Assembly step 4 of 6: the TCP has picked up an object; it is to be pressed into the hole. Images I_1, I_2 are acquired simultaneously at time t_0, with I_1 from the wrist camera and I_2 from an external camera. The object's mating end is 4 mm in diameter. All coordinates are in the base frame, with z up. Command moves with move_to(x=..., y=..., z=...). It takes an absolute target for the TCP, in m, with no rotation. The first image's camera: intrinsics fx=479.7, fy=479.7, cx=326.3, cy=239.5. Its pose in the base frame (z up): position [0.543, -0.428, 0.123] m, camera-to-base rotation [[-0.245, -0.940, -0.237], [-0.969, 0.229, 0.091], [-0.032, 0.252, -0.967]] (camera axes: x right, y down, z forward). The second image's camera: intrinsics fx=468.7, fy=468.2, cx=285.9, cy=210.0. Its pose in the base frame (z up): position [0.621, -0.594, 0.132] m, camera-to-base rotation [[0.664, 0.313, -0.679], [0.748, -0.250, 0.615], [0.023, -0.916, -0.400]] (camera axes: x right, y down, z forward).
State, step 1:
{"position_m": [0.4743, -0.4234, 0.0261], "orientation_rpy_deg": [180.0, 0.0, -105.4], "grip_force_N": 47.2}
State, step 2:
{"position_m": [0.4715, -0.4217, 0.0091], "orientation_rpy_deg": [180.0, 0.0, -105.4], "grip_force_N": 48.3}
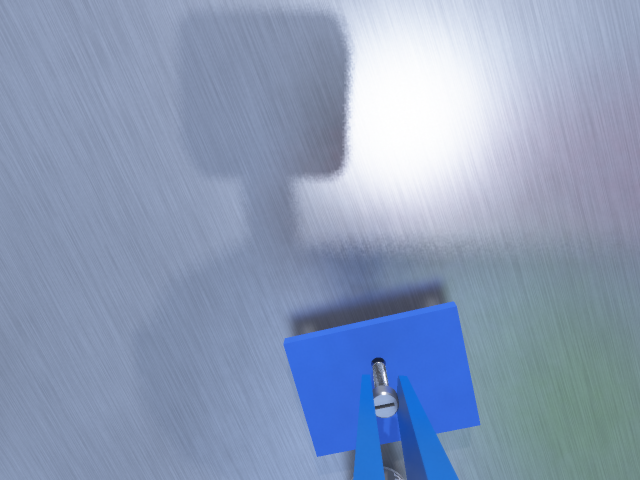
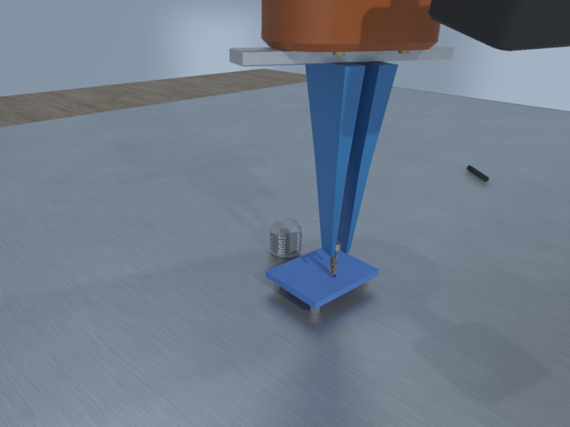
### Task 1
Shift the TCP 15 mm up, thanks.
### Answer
move_to(x=0.4715, y=-0.4217, z=0.0241)
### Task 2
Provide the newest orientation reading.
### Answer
[180.0, 0.0, -105.4]
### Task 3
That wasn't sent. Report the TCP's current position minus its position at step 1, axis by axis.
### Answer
[-0.0028, 0.0017, -0.0170]
